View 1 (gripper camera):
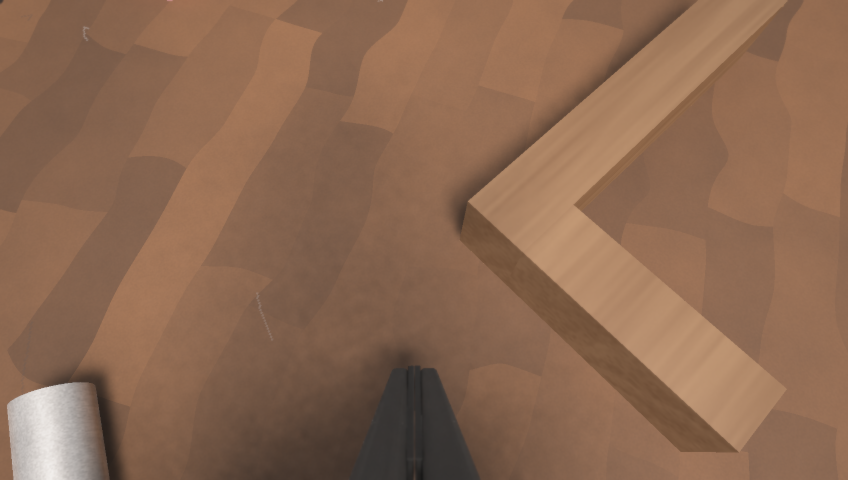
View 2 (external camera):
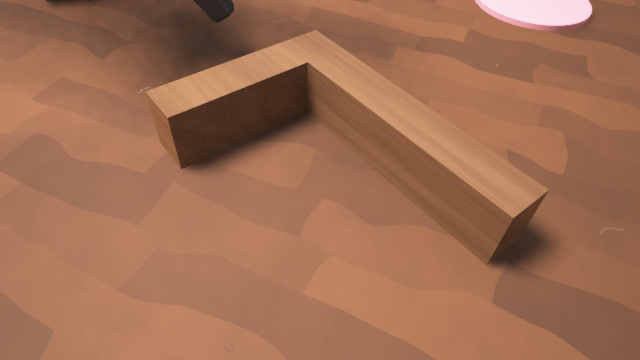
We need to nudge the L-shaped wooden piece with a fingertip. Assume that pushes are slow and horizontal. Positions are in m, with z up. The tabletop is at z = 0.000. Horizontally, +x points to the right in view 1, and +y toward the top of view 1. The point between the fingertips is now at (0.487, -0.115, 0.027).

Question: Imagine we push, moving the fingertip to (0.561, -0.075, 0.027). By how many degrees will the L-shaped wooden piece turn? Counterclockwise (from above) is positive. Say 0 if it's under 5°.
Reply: 15
